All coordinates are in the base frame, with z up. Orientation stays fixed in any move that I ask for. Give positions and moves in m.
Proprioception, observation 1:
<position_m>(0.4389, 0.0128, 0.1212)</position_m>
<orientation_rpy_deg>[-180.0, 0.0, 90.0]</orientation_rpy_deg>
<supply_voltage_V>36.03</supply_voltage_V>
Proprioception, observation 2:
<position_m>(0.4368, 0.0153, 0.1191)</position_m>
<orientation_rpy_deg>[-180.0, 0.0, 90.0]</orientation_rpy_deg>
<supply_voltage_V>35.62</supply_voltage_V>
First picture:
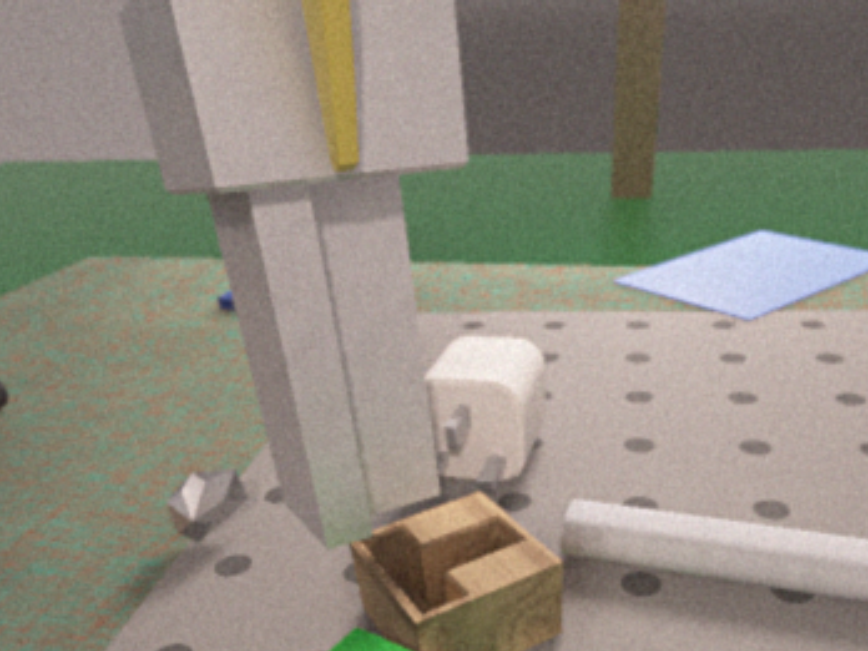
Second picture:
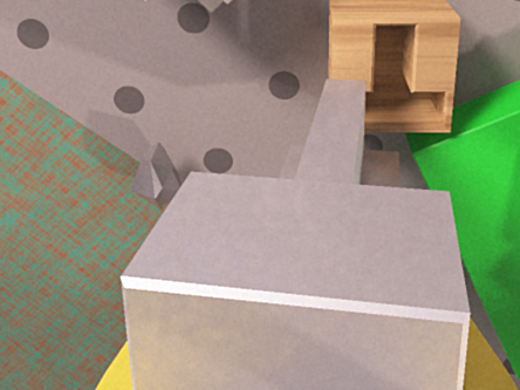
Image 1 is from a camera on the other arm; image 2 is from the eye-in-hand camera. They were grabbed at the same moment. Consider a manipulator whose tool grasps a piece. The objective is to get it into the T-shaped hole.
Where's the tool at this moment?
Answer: (0.4368, 0.0153, 0.1191)

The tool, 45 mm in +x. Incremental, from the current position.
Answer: (0.0450, 0.0000, 0.0000)

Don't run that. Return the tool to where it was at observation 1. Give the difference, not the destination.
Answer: (0.0021, -0.0025, 0.0021)

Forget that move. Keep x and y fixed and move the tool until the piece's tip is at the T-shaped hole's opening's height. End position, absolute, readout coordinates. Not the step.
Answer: (0.4368, 0.0153, 0.1081)

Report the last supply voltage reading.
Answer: 35.62 V
